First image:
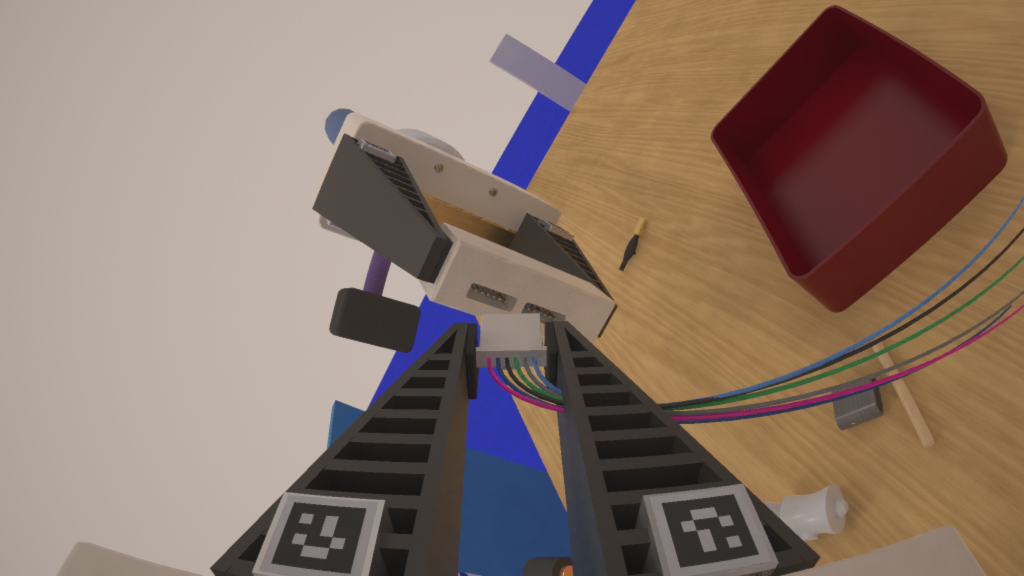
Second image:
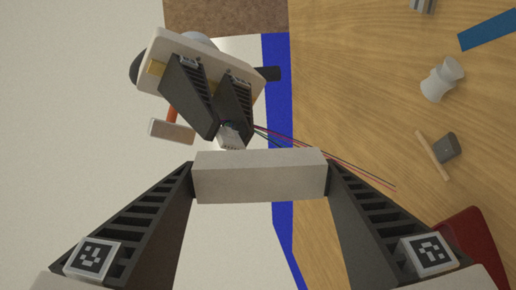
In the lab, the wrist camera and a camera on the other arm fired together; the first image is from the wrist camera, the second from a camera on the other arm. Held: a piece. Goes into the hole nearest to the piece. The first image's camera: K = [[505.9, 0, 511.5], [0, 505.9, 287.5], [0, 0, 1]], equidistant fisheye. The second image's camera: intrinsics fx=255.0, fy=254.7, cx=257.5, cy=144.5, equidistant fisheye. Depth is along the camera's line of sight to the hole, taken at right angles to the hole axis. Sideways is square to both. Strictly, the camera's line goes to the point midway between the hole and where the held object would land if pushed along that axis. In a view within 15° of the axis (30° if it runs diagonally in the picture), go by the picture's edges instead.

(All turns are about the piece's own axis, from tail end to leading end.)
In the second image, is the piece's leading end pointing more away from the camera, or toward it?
toward
